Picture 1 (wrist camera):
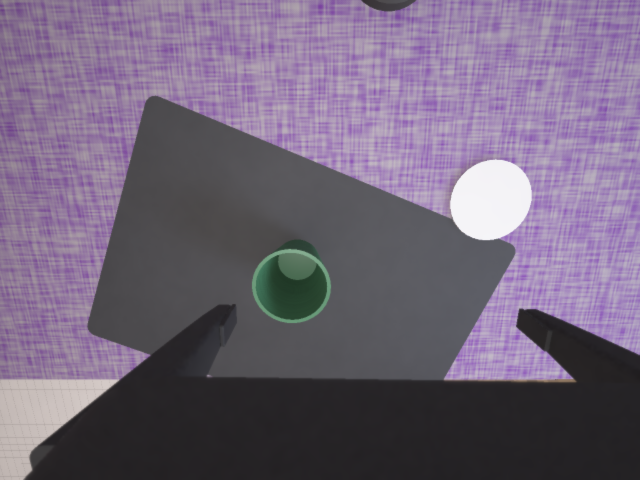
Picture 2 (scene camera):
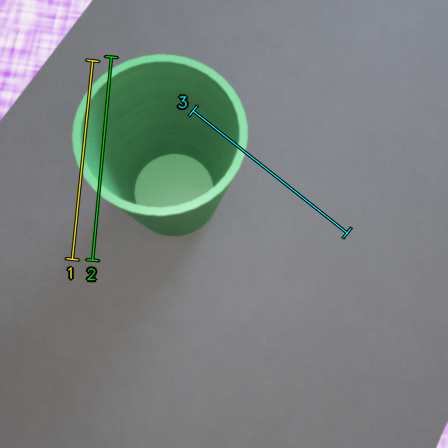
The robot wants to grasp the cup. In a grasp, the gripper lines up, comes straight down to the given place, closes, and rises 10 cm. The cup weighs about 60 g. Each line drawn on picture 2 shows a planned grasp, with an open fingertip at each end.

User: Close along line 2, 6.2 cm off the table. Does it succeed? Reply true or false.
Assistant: false
